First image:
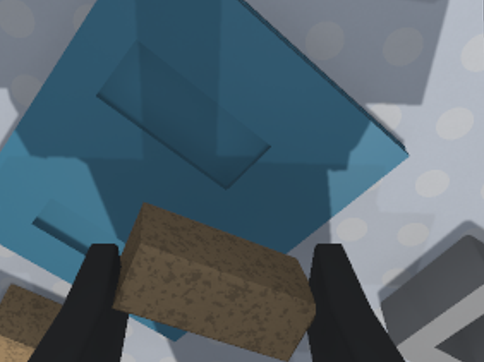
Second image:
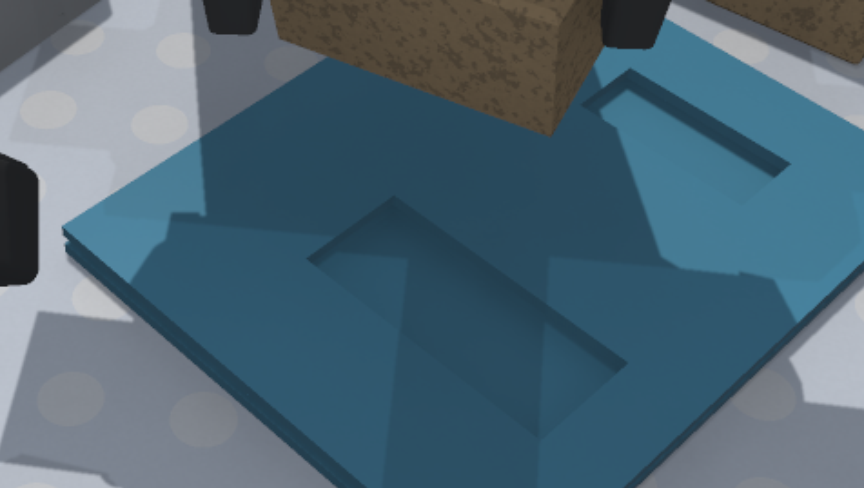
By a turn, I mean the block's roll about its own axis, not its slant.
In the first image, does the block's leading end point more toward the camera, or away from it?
Away
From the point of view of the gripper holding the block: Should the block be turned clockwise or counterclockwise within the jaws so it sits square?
Counterclockwise
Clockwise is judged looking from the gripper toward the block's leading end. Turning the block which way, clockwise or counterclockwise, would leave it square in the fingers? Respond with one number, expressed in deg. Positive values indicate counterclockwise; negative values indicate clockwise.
25
